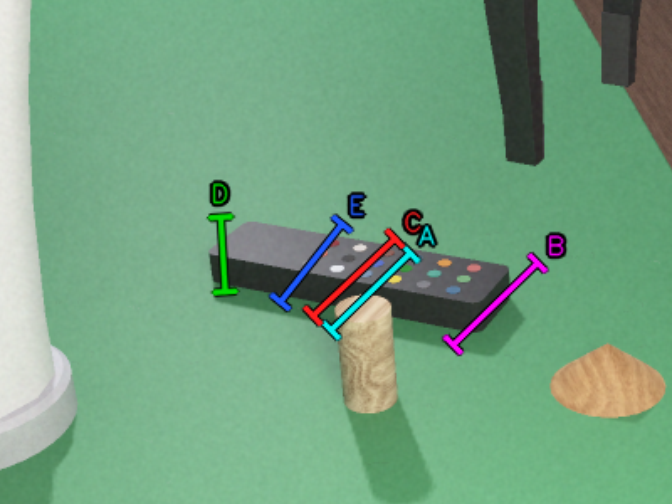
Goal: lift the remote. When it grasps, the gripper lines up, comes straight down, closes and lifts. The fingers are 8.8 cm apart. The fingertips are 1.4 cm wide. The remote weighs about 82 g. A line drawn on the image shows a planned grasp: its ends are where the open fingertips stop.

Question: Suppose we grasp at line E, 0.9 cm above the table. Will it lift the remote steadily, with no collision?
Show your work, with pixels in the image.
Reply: Open fingertips: (280, 301) and (342, 224)
Way in: clear.
The fingers overlap it by 0.7 cm from their tips.
Width at the pads: 4.3 cm
Once gripped, the pads press on it about 10° from head-on.
Weight: about 82 g
Center of mass: (356, 274), 2.6 cm horizontally from the middle of where it's gripped
The pads can hold that.
Answer: Yes.
